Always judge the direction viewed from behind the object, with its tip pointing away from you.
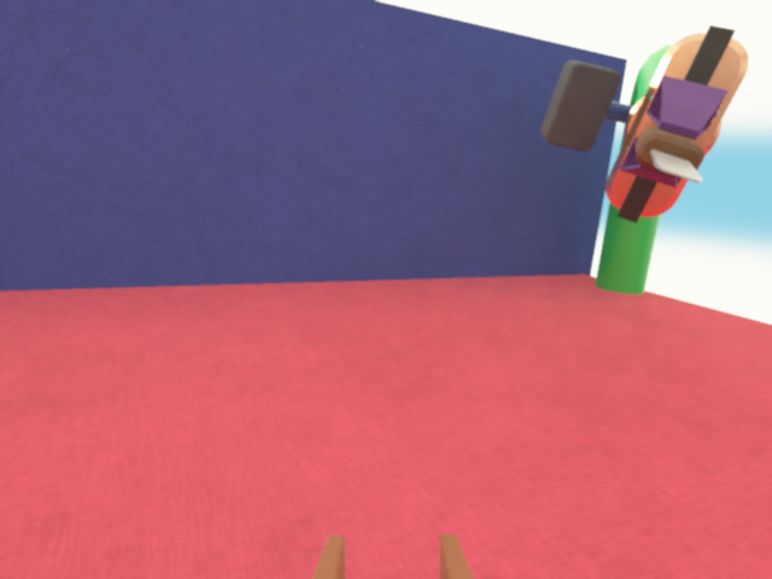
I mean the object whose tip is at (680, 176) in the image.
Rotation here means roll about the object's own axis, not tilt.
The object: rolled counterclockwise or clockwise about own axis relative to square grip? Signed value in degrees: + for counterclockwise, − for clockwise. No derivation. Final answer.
2
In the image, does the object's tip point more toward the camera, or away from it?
Toward
